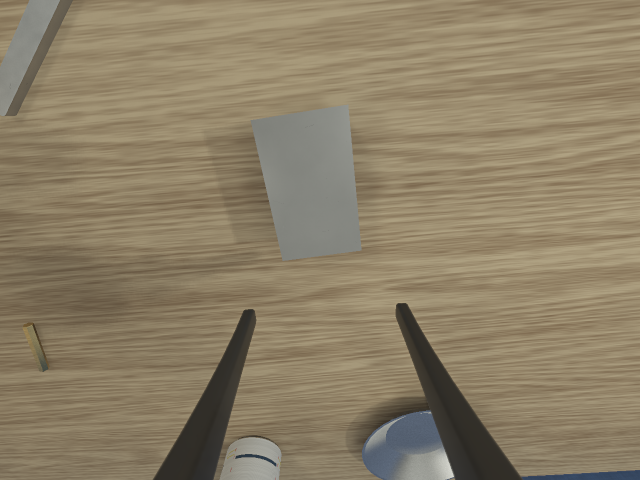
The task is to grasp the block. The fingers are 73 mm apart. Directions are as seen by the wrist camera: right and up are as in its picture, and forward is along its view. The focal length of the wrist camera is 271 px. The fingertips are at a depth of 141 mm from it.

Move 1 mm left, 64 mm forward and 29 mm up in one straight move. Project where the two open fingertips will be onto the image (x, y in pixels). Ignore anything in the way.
(274, 254) and (371, 250)

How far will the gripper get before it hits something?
All the way
